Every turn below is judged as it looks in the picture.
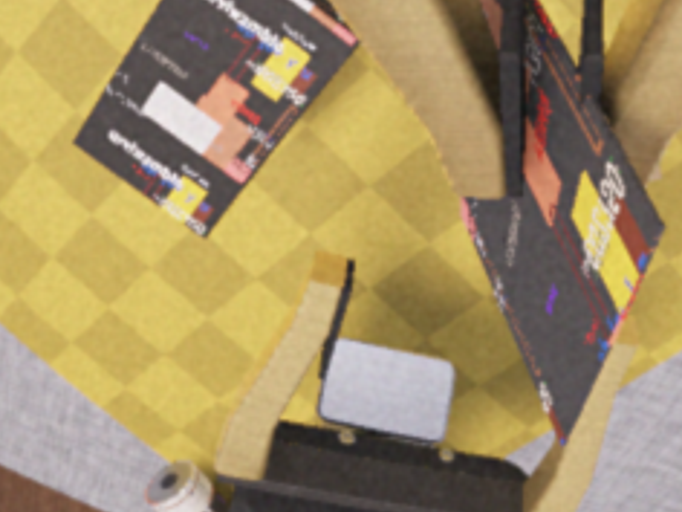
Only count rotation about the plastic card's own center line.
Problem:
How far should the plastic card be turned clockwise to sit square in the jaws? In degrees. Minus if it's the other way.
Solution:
+25

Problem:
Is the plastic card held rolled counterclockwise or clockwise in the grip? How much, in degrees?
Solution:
counterclockwise, 25°

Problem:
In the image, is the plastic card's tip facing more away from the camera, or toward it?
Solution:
away
